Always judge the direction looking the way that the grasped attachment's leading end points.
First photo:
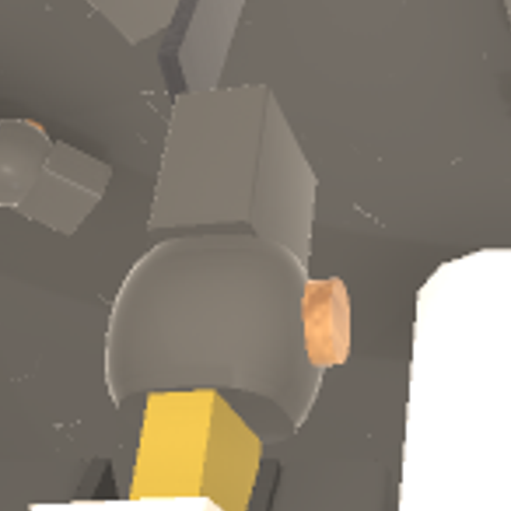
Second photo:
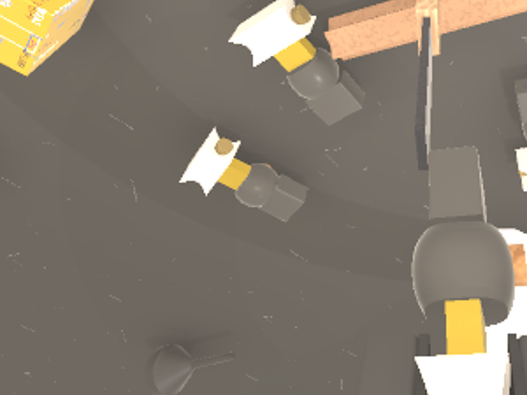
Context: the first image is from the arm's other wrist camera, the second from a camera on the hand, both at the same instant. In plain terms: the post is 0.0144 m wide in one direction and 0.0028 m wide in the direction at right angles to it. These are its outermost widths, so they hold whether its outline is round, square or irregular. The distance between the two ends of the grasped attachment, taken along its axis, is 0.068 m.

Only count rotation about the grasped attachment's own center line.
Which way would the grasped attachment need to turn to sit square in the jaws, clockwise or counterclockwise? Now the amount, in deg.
5 degrees clockwise
